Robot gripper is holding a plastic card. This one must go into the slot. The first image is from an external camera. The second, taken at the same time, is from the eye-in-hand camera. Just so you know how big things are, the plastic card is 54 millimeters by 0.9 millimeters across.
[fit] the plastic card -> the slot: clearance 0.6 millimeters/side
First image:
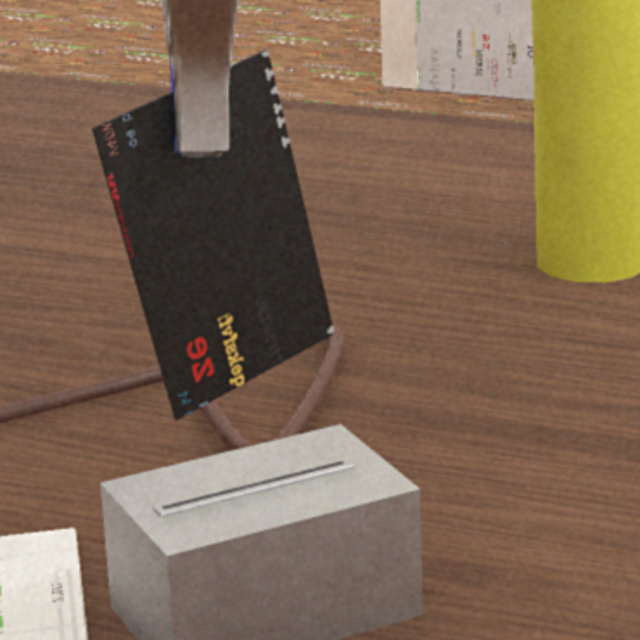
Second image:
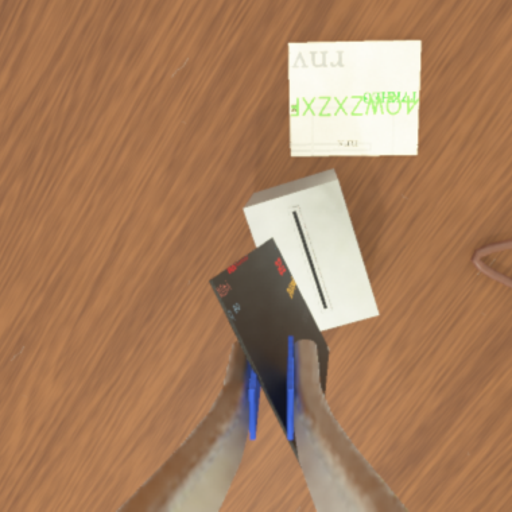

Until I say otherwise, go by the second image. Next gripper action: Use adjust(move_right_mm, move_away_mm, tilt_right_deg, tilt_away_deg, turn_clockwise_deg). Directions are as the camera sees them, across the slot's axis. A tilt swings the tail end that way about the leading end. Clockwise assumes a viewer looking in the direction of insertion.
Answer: adjust(4.3, -1.8, 5, 10, 10)
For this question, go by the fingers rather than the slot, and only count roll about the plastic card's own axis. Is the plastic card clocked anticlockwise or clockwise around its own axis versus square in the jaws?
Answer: anticlockwise
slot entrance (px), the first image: (255, 484)
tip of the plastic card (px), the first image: (256, 376)
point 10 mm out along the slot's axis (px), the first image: (253, 452)
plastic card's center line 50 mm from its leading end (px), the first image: (214, 213)
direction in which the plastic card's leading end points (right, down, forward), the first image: [0.17, 0.86, 0.47]
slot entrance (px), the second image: (310, 261)
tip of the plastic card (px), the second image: (300, 292)
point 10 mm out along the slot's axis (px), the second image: (310, 268)
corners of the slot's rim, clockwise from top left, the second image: (292, 212), (296, 210), (327, 308), (323, 309)
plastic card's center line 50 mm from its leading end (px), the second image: (283, 331)
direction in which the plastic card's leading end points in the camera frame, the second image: [0.11, 0.00, 0.99]
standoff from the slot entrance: 34.9 mm
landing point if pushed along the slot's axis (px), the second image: (301, 264)
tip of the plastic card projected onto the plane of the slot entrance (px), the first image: (263, 490)
